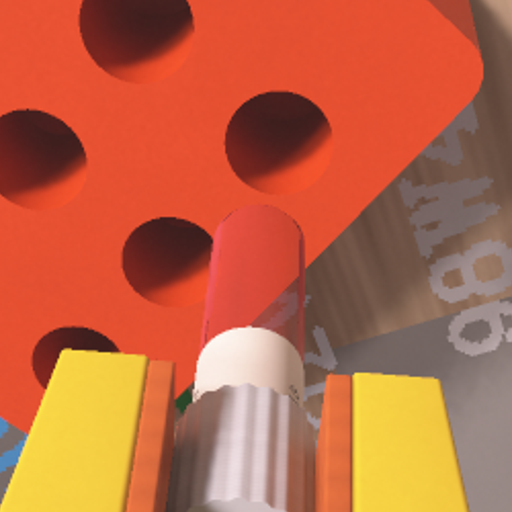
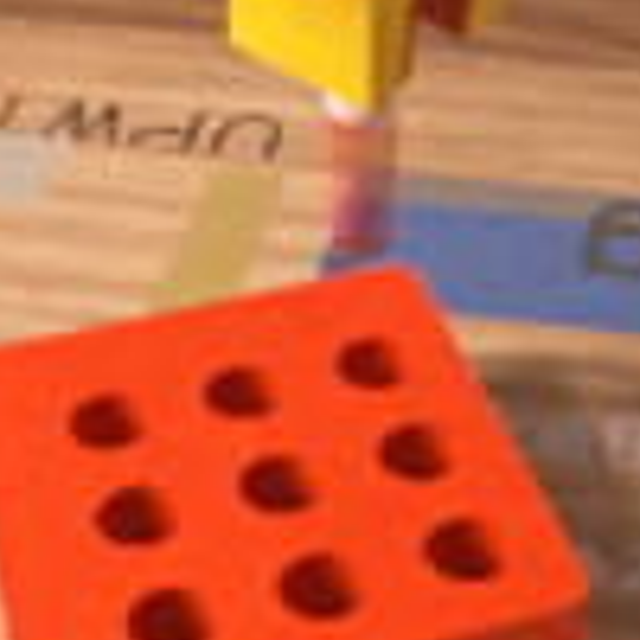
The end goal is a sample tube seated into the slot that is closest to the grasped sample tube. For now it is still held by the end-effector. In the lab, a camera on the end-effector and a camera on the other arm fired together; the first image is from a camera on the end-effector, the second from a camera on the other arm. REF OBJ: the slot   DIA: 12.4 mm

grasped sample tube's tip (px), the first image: x=259, y=242
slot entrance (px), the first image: x=278, y=144
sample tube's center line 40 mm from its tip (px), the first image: x=241, y=501
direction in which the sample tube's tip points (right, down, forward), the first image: [0.04, -0.69, 0.72]
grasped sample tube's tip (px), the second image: x=365, y=240
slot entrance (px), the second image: x=376, y=363
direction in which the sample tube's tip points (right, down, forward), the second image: [0.02, 0.84, 0.54]
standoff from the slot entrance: 23 mm
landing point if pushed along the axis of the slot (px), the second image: x=369, y=367
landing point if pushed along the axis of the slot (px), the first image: x=267, y=140
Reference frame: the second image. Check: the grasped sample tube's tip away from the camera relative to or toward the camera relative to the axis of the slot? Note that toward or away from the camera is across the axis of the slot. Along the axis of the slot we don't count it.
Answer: toward
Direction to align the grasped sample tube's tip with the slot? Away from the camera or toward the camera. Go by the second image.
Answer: away
